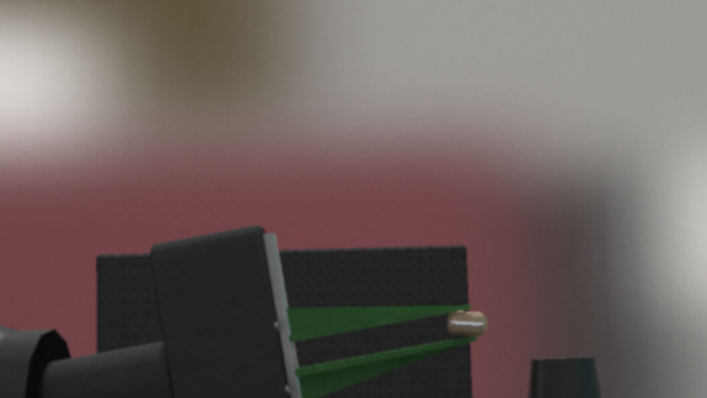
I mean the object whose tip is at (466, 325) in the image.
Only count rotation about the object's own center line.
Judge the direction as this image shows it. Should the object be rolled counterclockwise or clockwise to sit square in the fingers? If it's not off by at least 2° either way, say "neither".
counterclockwise
